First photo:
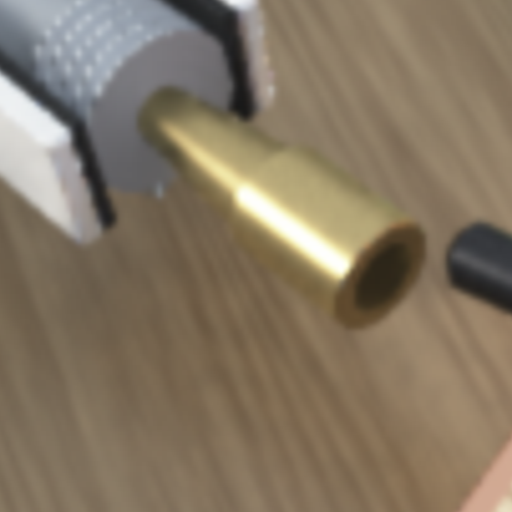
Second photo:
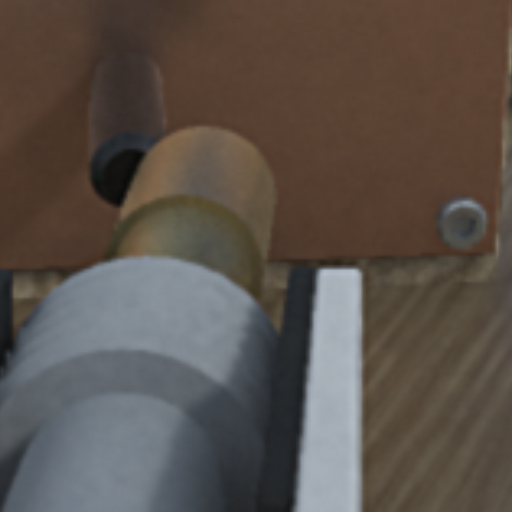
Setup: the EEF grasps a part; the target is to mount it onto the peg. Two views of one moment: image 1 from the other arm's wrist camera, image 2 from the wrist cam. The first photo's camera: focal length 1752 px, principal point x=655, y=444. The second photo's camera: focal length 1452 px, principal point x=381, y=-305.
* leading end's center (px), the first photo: x=383, y=277
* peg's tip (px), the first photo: x=459, y=250
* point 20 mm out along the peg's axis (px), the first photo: x=324, y=189
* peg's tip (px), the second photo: x=130, y=175
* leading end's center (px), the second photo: x=204, y=195
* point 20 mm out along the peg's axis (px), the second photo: x=134, y=264
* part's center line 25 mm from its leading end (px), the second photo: x=172, y=309
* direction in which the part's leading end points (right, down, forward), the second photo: [-0.01, -0.06, 1.00]
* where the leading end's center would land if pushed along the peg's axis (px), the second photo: x=200, y=171
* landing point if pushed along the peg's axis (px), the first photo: x=423, y=296

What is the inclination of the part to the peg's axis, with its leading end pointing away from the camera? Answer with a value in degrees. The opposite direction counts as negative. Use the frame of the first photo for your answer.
-3

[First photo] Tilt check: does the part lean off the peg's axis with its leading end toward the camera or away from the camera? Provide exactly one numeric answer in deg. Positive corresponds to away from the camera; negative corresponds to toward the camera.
-3

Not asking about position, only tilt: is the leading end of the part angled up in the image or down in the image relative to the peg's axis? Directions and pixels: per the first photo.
down

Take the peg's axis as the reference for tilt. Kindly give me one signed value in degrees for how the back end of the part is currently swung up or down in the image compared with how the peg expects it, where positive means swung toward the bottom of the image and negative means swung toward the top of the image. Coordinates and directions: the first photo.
-10°

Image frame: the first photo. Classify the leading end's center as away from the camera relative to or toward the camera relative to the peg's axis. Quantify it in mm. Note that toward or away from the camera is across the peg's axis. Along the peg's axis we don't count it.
toward, 3.7 mm

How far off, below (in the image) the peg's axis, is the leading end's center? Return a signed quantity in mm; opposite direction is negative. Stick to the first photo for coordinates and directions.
6.6

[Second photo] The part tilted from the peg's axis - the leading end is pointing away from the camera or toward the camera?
away

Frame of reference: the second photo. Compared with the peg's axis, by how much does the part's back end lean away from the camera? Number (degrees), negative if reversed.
-3
